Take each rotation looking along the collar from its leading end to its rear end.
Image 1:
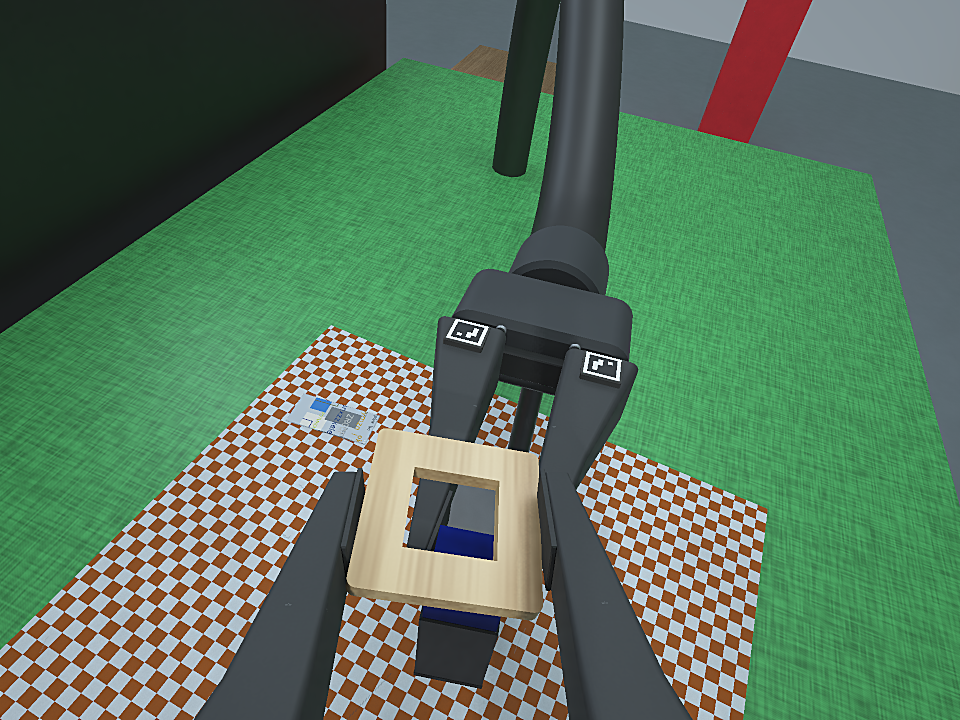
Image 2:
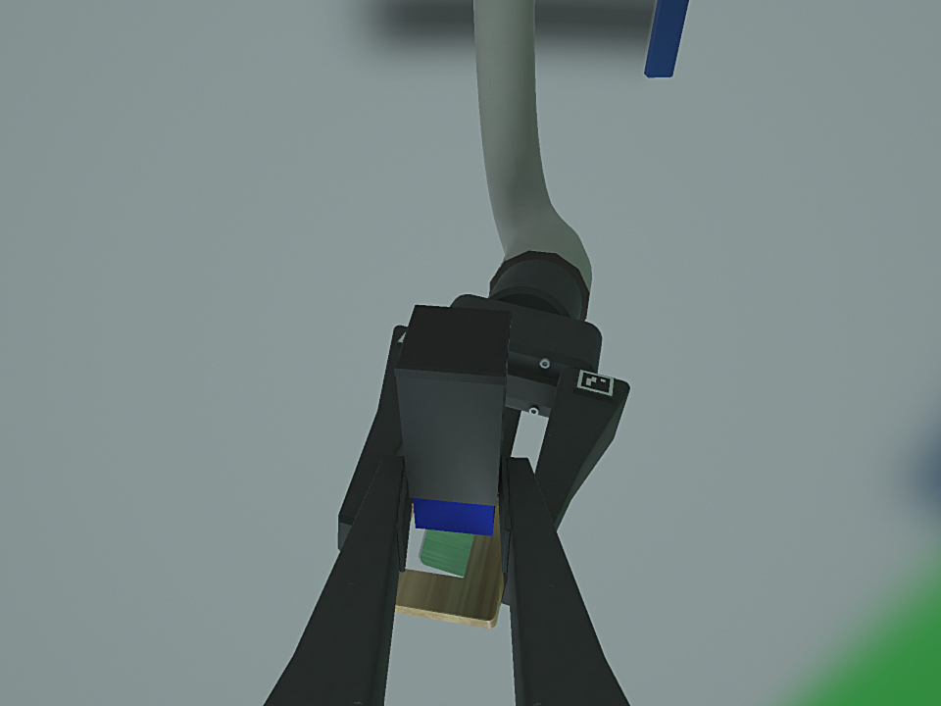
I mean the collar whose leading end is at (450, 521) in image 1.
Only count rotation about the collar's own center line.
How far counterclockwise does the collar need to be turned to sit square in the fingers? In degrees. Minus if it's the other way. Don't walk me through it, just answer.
-4
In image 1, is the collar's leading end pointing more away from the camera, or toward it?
away
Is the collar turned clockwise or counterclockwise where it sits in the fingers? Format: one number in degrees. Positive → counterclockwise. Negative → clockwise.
4
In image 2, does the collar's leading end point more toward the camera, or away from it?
toward
